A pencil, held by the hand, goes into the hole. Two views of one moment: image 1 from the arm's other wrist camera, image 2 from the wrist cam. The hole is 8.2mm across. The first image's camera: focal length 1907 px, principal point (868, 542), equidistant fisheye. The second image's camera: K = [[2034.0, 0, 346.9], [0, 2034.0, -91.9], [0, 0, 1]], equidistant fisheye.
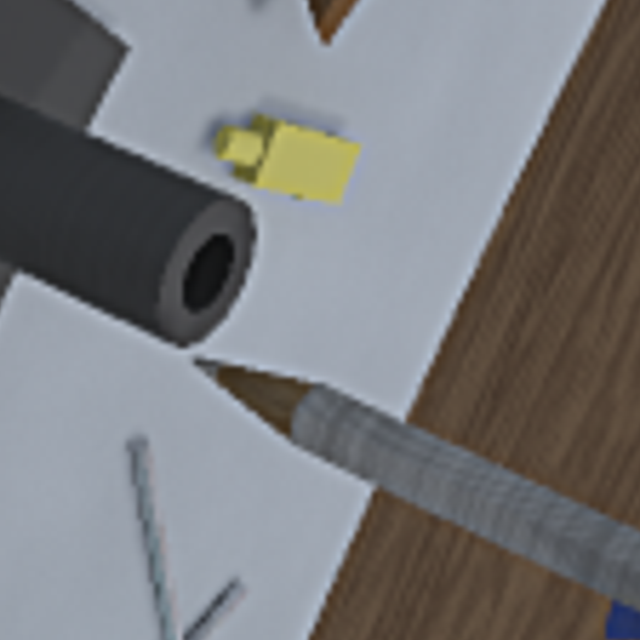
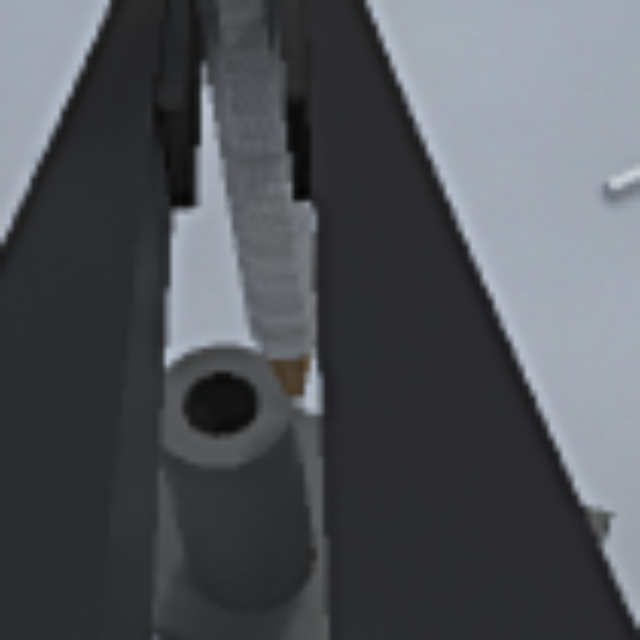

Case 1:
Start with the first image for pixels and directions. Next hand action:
Shift the pencil 8.1 mm up in the image and 1.9 mm toward the camera. Then slide it straight in.
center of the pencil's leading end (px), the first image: (193, 359)
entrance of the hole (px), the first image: (208, 273)
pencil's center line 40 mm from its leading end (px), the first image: (547, 528)
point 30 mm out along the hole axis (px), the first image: (470, 393)
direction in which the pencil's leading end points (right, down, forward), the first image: [-0.90, -0.41, 0.14]
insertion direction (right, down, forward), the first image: [-0.90, -0.41, 0.14]
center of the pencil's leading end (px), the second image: (297, 405)
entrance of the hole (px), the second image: (221, 404)
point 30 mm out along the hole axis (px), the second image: (188, 238)
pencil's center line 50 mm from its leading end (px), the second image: (254, 100)
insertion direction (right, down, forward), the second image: [0.05, 0.71, 0.70]
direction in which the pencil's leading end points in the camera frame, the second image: [0.05, 0.71, 0.70]
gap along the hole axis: 1.5 mm
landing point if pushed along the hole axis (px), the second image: (298, 413)
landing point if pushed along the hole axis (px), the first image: (181, 353)
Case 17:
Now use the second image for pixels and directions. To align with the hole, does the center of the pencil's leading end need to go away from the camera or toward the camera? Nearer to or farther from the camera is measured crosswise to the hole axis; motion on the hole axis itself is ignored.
away
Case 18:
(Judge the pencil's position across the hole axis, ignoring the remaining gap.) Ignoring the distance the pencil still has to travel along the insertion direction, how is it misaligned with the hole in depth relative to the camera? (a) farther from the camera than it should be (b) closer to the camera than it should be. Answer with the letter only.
b
